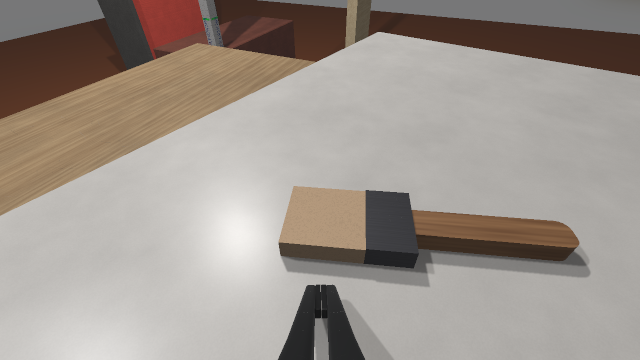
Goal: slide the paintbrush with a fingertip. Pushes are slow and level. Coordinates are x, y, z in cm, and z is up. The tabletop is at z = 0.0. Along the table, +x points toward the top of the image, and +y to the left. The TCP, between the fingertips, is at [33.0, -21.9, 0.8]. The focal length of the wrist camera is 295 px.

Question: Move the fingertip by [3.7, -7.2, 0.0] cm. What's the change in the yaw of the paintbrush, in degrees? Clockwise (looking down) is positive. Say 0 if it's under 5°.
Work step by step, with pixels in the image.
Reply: The push goes from [320, 288] to [449, 226].
In the image, it goes mostly right.
The center of mass is at [399, 227].
The push's line passes below the center of mass.
Pushing right, below the center of mass, turns it counterclockwise.
Answer: -15

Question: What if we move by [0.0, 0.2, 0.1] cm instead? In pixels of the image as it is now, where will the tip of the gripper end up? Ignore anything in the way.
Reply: [316, 286]

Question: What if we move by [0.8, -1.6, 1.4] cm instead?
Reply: [355, 255]
